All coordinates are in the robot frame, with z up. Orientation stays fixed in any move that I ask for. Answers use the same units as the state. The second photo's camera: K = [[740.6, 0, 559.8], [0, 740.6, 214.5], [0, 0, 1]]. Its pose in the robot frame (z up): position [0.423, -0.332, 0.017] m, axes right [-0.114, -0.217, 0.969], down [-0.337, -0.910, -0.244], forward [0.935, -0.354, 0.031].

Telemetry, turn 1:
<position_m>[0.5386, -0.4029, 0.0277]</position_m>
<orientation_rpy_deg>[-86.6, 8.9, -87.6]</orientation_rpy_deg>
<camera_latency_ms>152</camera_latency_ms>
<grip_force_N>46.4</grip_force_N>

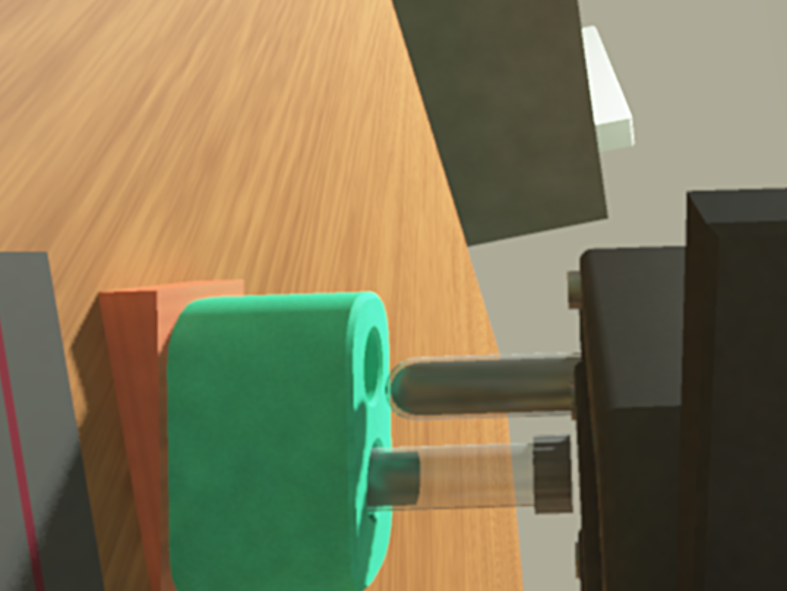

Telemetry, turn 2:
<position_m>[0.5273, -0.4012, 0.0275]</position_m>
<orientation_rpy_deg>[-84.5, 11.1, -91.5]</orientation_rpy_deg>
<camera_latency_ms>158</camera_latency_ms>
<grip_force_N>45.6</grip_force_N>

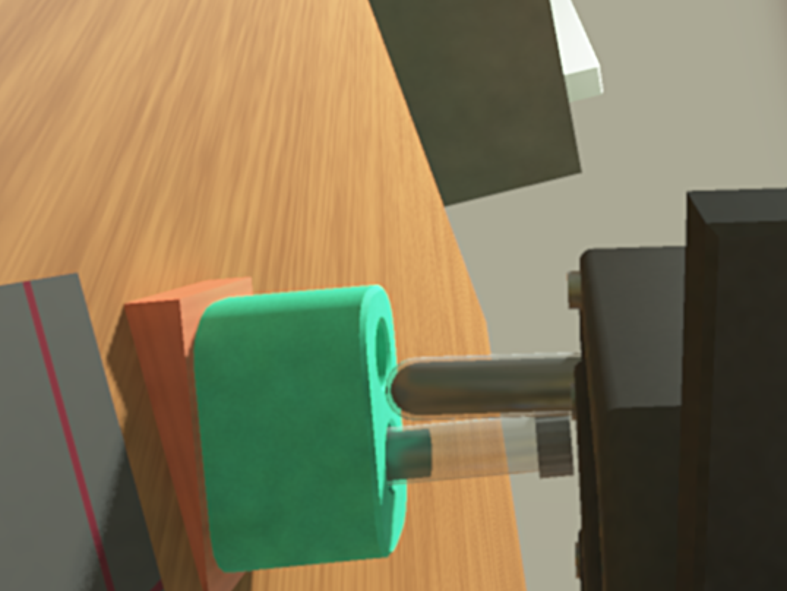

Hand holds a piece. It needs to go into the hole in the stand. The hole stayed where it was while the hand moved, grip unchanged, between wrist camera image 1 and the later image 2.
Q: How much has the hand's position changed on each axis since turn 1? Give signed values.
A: [-0.0113, 0.0017, -0.0002]
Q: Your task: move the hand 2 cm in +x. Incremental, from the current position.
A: [0.0200, 0.0000, 0.0000]
